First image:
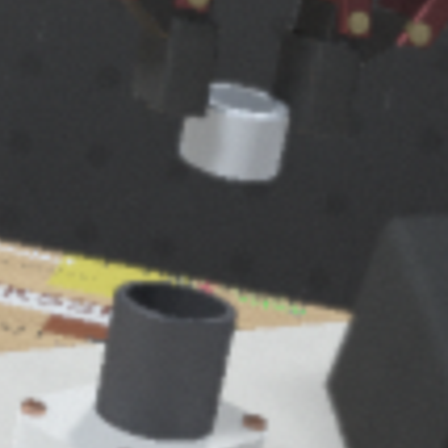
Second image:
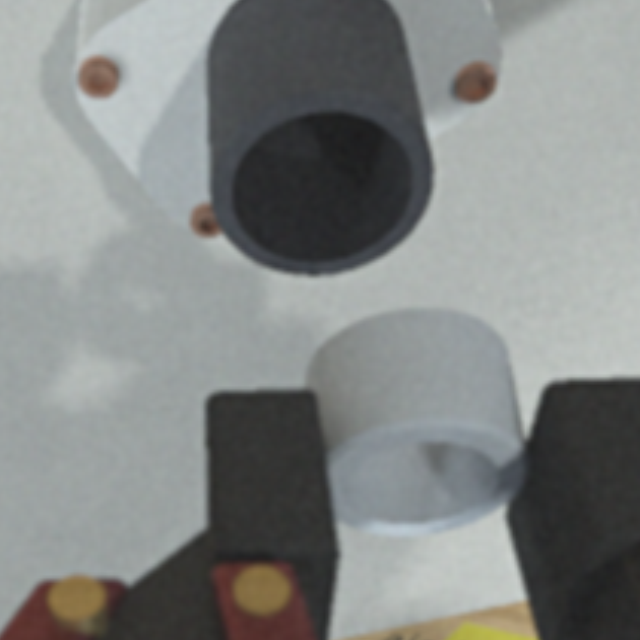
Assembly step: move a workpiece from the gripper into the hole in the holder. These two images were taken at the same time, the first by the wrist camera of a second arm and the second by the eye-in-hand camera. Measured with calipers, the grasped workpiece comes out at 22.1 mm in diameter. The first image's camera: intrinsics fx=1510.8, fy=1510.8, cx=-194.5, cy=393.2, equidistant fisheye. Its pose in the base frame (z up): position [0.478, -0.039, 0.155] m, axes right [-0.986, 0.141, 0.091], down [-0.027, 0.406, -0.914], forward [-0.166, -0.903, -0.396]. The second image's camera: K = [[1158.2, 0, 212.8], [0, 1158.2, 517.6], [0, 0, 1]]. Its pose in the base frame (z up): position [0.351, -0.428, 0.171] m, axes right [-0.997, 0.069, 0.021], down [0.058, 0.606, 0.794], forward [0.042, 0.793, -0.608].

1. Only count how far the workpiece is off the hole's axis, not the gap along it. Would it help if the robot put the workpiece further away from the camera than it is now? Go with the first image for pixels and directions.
No
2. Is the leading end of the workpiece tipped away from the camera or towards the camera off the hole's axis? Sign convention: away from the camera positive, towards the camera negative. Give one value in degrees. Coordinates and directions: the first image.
6.2
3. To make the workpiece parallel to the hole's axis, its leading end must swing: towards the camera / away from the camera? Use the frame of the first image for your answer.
towards
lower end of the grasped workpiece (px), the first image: (228, 160)
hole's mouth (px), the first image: (176, 300)
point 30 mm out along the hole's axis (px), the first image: (199, 172)
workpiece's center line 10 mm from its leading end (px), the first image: (237, 118)
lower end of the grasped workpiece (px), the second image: (406, 375)
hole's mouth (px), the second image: (322, 191)
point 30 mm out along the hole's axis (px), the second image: (343, 359)
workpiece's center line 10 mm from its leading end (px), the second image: (416, 451)
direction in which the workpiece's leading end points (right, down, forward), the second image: [-0.02, -0.86, 0.51]
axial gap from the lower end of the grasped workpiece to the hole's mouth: 33.2 mm
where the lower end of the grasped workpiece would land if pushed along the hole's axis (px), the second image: (374, 186)
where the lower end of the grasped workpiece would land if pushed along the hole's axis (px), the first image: (202, 301)
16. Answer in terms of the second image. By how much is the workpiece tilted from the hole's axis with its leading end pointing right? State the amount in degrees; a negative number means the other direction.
1.5
